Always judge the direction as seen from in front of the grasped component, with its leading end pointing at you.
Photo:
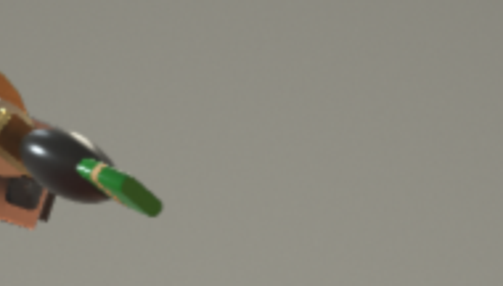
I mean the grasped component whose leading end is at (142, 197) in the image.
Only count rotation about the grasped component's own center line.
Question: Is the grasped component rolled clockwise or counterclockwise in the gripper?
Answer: Clockwise
